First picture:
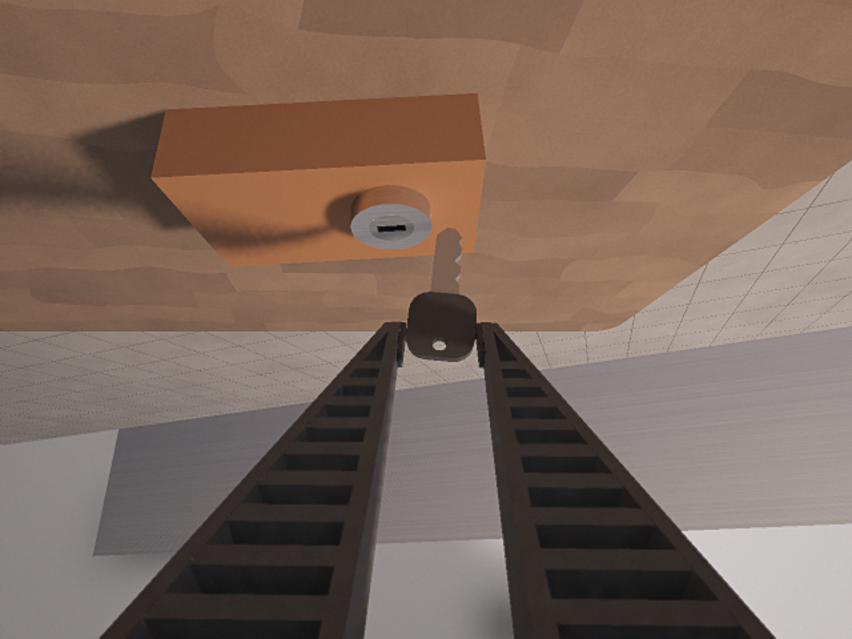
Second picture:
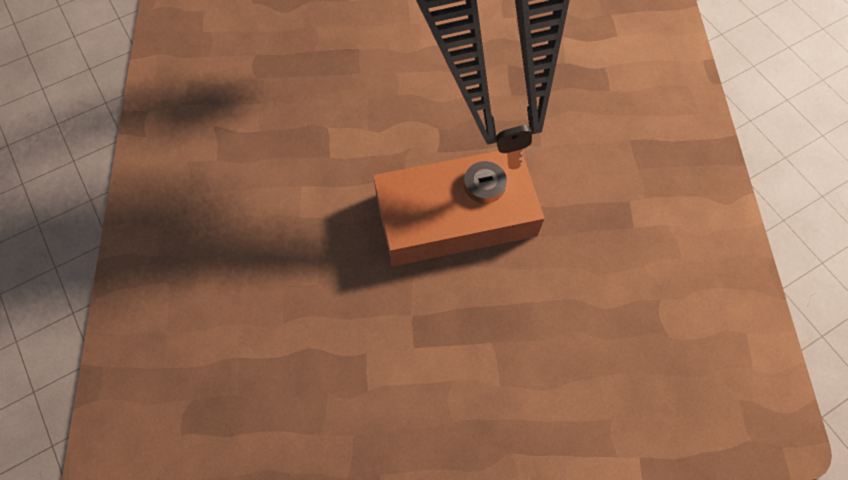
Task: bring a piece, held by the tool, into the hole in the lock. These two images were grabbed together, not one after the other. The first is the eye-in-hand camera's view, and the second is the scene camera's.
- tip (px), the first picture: (451, 230)
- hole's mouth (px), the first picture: (391, 228)
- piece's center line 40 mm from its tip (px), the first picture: (439, 350)
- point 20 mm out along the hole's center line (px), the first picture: (393, 283)
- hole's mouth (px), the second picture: (485, 179)
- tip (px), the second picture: (515, 167)
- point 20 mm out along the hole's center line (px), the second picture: (488, 162)
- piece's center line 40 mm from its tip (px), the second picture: (513, 132)
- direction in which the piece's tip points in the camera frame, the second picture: [0.15, 0.38, 0.92]
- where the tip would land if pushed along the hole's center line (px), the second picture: (514, 170)
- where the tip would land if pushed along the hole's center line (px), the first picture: (450, 221)
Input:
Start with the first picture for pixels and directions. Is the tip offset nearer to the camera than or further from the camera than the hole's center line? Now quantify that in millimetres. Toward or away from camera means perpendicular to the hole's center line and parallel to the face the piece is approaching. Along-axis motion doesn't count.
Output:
nearer, 2.5 mm
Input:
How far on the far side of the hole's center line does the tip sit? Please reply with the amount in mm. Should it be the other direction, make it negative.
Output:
-2.5
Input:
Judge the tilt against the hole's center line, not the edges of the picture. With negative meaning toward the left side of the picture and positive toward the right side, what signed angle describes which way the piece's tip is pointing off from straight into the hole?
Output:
+9°
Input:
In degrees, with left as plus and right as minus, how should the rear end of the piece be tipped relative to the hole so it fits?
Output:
-9°
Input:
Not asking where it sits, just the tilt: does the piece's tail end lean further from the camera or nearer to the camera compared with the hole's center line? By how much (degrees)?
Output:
0°
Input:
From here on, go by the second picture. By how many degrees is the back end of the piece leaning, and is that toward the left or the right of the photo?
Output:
8°, toward the left.
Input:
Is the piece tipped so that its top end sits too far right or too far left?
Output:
left
